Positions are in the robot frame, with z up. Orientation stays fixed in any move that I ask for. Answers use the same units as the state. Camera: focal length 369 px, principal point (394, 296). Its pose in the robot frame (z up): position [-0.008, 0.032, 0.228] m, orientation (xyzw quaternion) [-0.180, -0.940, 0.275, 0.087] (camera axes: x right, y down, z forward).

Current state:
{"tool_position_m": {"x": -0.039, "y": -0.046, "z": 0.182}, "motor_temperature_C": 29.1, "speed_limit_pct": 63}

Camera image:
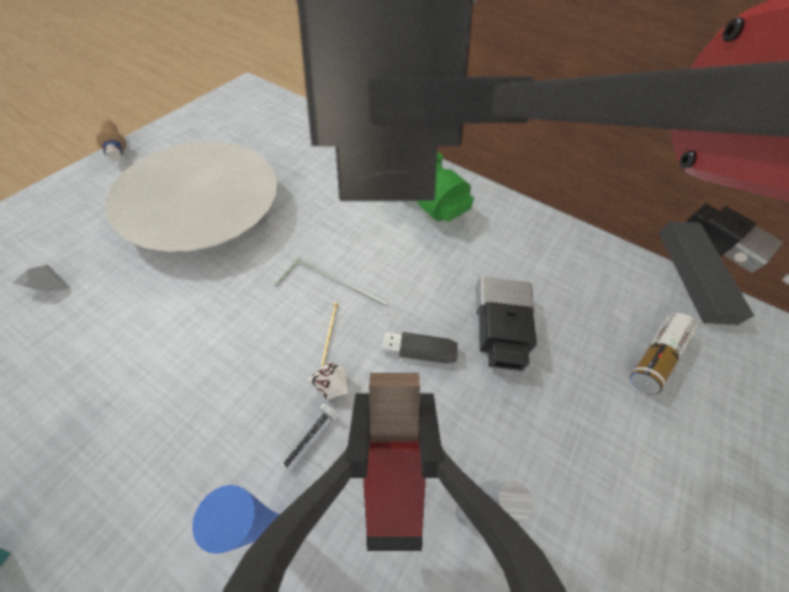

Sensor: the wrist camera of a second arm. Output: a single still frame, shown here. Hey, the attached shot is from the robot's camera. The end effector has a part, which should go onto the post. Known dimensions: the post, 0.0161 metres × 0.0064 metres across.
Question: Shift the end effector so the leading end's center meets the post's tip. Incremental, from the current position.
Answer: {"x": 0.007, "y": 0.030, "z": -0.049}

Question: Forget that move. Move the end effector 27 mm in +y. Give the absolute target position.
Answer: {"x": -0.039, "y": -0.019, "z": 0.182}
